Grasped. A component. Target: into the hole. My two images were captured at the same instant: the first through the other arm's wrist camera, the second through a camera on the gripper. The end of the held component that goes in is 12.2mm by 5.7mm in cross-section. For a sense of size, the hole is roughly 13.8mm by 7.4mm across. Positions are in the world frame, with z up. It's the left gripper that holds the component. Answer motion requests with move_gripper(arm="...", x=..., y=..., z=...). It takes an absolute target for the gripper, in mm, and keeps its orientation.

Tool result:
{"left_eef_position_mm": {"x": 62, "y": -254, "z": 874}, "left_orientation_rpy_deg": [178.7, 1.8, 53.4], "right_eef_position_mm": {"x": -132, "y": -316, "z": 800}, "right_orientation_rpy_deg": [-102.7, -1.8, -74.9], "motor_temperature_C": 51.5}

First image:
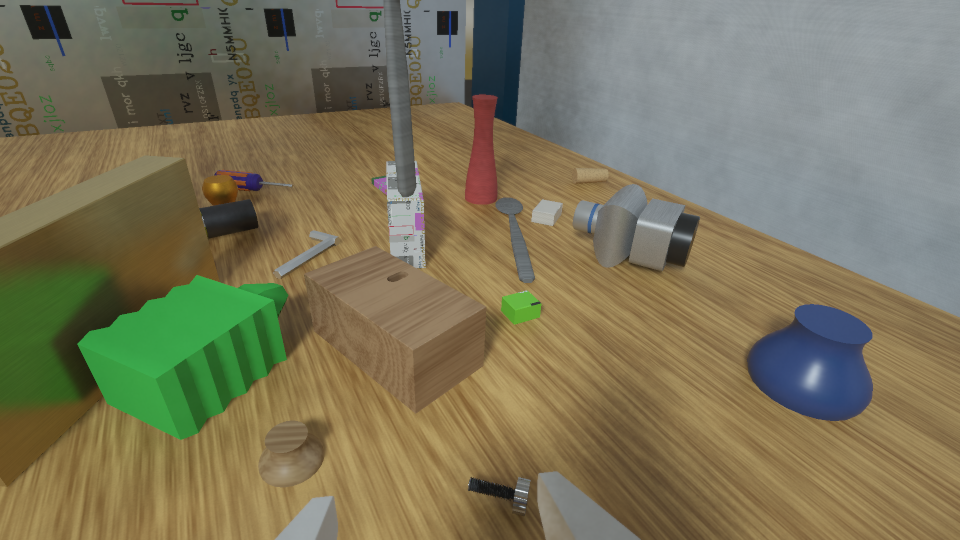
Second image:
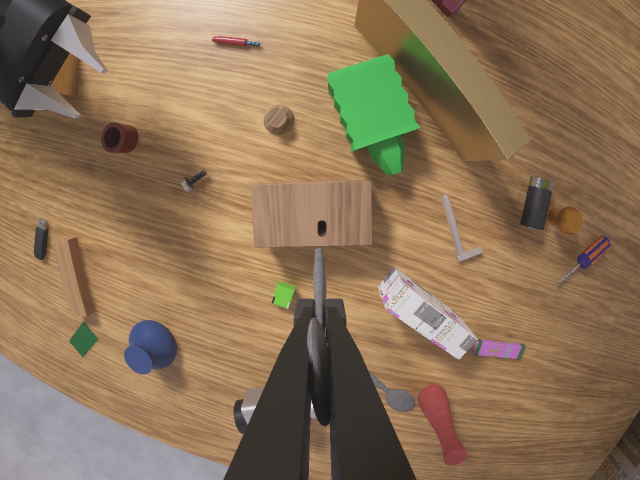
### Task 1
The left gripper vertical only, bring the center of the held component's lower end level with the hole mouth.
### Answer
move_gripper(arm="left", x=62, y=-254, z=826)

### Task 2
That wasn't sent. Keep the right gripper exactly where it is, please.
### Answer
move_gripper(arm="right", x=-132, y=-316, z=800)
